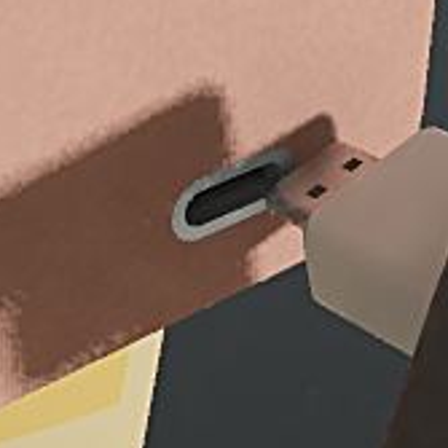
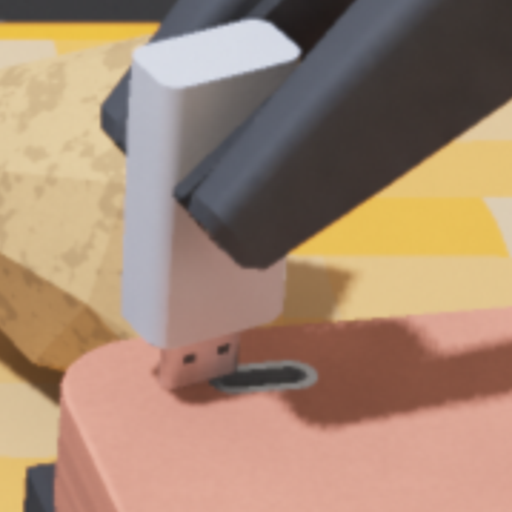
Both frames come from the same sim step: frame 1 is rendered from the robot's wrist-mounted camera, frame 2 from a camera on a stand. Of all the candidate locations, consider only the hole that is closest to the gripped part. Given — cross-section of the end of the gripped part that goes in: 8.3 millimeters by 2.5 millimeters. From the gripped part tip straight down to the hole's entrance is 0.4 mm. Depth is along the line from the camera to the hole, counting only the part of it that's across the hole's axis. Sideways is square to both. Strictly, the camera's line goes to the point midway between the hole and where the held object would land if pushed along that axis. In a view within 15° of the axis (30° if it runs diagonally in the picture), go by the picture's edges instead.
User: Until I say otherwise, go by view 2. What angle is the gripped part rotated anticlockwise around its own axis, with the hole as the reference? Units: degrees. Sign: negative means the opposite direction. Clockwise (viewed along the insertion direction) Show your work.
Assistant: Across its leading end, its midline runs from (160, 386) to (236, 365)
Matched to the hole, that would run from (156, 381) to (239, 370)
So it's rolled about 13° anticlockwise
=> 13
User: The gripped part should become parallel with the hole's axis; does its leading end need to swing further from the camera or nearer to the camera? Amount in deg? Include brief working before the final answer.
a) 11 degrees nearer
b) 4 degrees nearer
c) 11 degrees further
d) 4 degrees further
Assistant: Leading end at (198, 375)
30 mm back along its center line: (213, 103)
If it were straight, that would be at (225, 94)
The difference has a component of 10.0 px nearer to the camera
At about 5.0 px/mm, that's 10.0 / 5.0 = 2.0 mm
Its back end leans asin(2.0 / 30) = 4° that way, so its leading end points further from the camera
=> b
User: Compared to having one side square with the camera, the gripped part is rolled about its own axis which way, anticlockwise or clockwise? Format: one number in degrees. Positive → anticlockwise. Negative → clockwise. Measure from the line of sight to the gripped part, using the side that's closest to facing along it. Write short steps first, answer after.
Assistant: Across its leading end, its midline runs from (160, 386) to (236, 365)
Square to the camera, that would run from (155, 373) to (241, 378)
So it's rolled about 31° anticlockwise
=> 31
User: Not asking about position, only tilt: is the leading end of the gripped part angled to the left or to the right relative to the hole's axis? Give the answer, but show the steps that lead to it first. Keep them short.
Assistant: Leading end at (198, 375)
30 mm back along its center line: (213, 103)
If it were straight, that would be at (225, 94)
The difference has a component of 11.1 px to the left
At about 11.14 px/mm, that's 11.1 / 11.14 = 1.0 mm
Its back end leans asin(1.0 / 30) = 2° that way, so its leading end points to the right
=> Right
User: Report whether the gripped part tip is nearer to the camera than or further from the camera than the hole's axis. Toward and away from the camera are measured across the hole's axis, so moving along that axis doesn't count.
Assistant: Nearer
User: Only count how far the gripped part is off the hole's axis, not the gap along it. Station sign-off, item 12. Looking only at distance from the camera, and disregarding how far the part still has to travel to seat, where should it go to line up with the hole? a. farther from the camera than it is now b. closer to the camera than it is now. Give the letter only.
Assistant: a
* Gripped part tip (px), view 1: (304, 174)
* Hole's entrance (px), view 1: (234, 193)
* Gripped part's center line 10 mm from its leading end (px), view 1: (404, 225)
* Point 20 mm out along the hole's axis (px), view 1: (434, 328)
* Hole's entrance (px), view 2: (262, 377)
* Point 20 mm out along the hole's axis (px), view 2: (282, 193)
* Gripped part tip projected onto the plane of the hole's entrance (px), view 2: (197, 379)
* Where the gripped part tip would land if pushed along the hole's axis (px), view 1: (301, 172)
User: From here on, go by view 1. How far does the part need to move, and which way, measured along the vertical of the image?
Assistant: 3.8 mm toward the bottom
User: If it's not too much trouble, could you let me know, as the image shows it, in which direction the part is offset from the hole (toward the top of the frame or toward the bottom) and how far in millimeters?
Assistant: Toward the top of the frame, 3.8 mm
